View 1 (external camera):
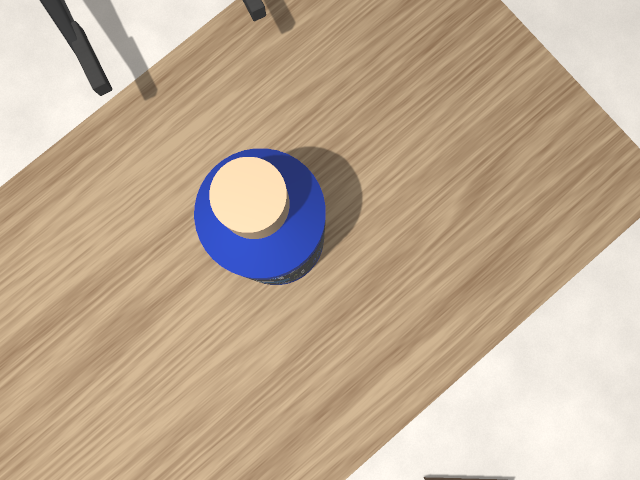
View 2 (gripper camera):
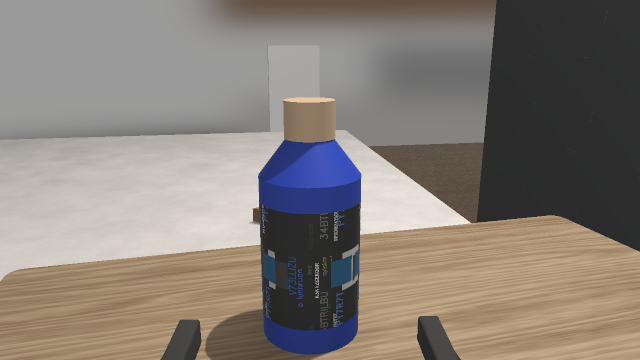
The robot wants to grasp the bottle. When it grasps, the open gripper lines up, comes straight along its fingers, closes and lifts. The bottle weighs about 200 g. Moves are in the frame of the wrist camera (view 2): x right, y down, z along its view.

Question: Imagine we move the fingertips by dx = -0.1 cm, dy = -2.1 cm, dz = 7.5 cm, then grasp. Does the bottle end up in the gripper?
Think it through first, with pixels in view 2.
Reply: Open fingertips: (233, 246) and (386, 244)
Their height above the table: 6.2 cm
Way in: clear.
The fingers overlap it by 0.7 cm from their tips.
They meet a corner or a slope.
That's too steep for friction to hold.
Answer: No
